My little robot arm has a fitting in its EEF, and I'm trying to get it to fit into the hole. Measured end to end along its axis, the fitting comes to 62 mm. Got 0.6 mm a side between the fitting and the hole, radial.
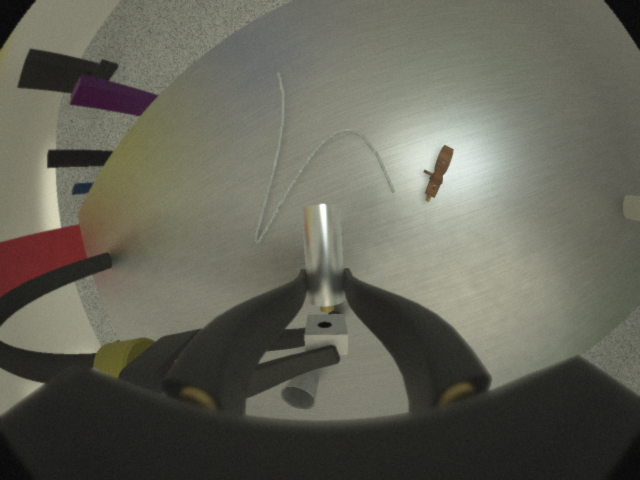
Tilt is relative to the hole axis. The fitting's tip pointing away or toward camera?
toward
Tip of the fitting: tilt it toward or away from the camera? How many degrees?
Away, 3°
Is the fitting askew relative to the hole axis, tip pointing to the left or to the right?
right
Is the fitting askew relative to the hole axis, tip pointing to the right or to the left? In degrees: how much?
2° right
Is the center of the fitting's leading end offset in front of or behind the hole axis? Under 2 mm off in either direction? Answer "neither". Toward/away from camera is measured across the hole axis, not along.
in front
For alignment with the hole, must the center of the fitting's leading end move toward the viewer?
no
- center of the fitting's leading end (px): (327, 310)
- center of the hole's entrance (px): (324, 324)
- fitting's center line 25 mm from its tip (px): (324, 269)
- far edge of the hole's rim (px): (324, 321)
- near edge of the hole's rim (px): (324, 328)
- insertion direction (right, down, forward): [0.02, 0.99, 0.11]
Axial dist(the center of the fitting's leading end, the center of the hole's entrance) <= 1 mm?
no
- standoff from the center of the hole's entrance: 12 mm
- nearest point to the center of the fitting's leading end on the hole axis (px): (324, 307)
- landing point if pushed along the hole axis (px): (327, 327)
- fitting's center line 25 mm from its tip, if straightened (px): (326, 270)
